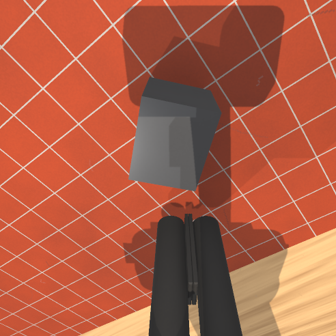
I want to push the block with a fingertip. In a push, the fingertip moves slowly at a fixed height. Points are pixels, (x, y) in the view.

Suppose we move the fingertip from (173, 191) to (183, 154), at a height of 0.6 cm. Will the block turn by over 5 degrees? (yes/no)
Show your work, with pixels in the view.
In the view, it goes mostly up.
The center of mass is at (171, 132). Projected to the push's height, it's at (171, 124).
The push's line passes right of the center of mass.
Pushing up, right of the center of mass, turns it counterclockwise.
Answer: yes
